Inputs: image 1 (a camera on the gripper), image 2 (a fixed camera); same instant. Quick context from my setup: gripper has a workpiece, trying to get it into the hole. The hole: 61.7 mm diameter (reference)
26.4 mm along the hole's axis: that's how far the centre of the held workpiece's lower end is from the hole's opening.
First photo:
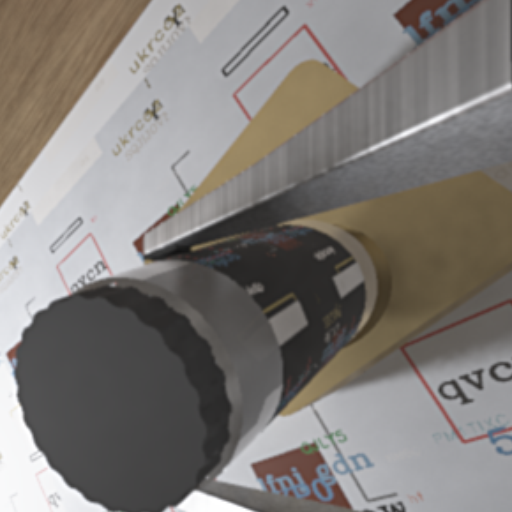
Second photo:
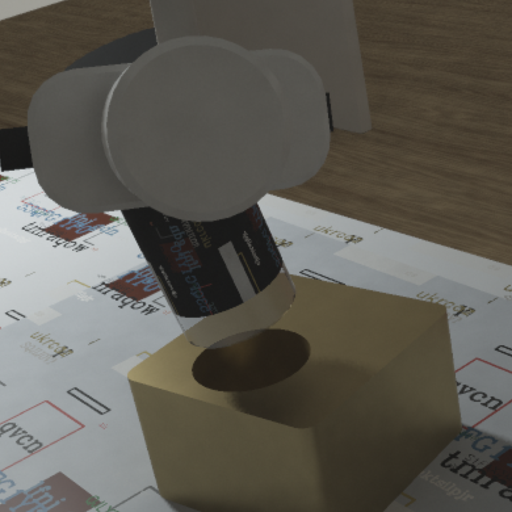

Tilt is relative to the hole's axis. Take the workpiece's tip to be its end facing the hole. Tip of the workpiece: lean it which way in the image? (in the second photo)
Left
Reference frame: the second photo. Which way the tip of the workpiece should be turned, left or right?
It should be turned to the left.
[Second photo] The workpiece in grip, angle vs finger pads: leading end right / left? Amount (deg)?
Right, 18°
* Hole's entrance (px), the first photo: (312, 290)
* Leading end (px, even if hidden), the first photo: (295, 290)
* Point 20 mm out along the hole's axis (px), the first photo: (298, 290)
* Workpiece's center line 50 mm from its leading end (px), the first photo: (249, 317)
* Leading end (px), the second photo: (241, 314)
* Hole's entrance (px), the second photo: (251, 358)
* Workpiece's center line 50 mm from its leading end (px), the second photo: (201, 230)
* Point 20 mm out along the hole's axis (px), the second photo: (244, 325)
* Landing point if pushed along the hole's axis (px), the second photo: (251, 359)
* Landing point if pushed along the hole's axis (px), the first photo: (313, 290)
